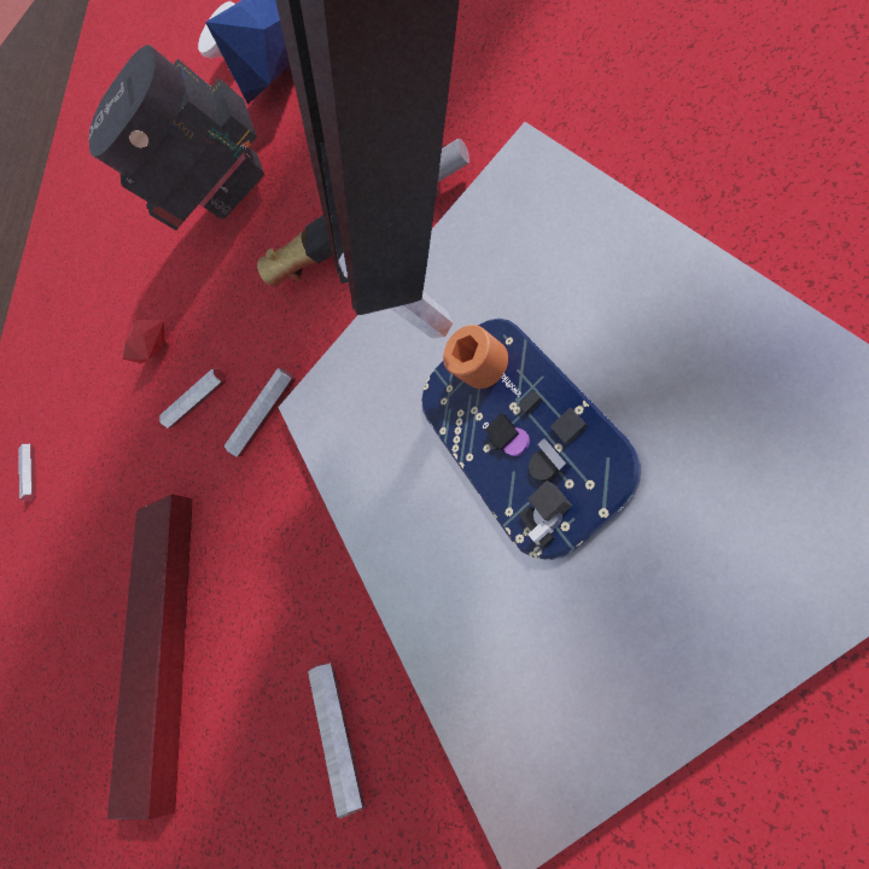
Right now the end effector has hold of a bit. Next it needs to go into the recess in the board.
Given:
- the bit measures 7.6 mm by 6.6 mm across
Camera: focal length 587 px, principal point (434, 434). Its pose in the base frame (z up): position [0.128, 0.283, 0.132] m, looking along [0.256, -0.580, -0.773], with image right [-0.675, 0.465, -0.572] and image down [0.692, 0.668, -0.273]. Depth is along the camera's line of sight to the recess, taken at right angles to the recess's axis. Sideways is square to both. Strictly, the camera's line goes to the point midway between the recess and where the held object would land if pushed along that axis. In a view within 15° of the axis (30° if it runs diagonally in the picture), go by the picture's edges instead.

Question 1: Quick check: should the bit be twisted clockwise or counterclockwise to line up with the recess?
counterclockwise
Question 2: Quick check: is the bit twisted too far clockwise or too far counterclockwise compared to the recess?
clockwise
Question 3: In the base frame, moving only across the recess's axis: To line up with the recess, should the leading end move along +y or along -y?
+y
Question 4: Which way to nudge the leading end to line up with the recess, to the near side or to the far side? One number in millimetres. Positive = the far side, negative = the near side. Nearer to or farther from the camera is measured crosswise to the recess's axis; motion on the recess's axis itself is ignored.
-4.6
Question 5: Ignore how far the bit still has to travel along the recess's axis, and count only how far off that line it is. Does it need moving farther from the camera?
No.
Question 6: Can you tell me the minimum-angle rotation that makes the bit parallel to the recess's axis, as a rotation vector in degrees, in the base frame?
[9, 2, 0]
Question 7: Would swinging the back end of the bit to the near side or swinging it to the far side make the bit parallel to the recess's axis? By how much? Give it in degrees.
9 degrees to the far side
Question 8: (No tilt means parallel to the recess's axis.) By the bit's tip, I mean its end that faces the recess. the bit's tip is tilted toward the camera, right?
no
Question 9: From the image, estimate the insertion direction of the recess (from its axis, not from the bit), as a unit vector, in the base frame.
[0.00, 0.00, -1.00]
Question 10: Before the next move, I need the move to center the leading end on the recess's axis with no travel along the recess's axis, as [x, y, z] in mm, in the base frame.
[0.4, 4.7, 0.0]
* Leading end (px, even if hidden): (440, 325)
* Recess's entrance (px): (464, 349)
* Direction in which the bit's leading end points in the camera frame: [0.47, 0.20, 0.86]
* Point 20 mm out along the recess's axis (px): (417, 315)
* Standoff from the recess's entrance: 7.4 mm
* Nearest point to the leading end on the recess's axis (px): (448, 337)
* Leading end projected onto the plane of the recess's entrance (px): (456, 337)
